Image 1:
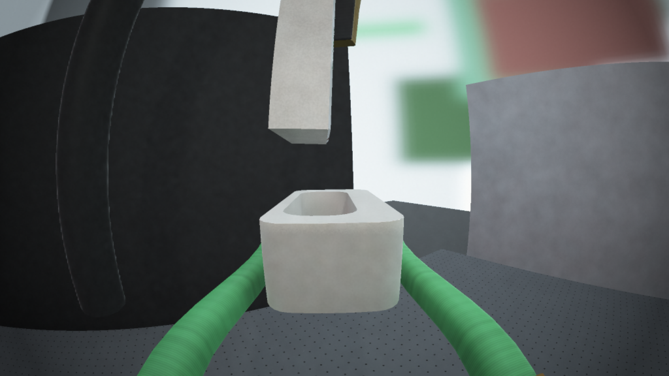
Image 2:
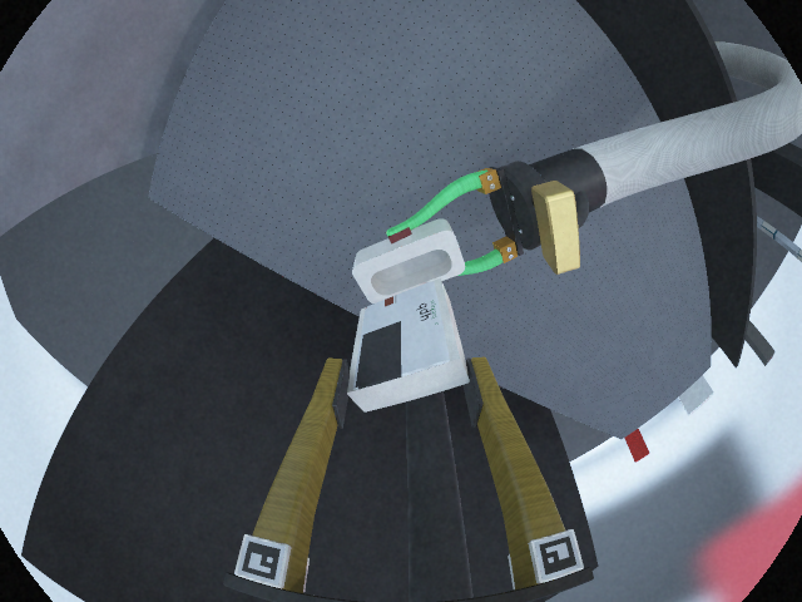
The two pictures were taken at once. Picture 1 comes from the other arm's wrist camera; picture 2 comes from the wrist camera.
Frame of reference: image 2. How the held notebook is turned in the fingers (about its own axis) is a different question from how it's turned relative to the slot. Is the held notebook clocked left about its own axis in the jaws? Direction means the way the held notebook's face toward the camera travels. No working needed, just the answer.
yes
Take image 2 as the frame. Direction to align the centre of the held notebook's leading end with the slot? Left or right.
right
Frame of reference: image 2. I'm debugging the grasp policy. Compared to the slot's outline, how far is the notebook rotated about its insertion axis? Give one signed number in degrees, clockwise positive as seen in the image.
-2°
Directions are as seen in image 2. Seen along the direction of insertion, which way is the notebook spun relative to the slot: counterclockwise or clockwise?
It's spun counterclockwise.
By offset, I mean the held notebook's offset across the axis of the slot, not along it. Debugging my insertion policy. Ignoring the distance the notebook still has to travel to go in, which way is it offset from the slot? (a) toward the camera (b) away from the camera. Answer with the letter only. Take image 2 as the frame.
b
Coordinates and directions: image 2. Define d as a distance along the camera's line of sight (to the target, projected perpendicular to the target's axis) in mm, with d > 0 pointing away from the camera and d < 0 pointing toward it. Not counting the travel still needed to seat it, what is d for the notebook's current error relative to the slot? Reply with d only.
11.0
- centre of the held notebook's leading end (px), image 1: (305, 138)
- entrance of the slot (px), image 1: (322, 199)
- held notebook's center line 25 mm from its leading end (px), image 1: (307, 87)
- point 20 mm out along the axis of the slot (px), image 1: (321, 153)
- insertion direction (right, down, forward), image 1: [0.01, 1.00, 0.09]
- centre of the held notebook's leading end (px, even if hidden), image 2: (404, 304)
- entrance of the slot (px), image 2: (411, 273)
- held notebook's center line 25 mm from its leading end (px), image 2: (404, 325)
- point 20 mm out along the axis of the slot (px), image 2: (412, 286)
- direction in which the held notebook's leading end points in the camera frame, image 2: [0.00, -0.55, 0.84]
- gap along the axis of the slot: 27.8 mm
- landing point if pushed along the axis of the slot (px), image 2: (403, 285)
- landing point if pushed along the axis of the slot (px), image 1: (306, 197)
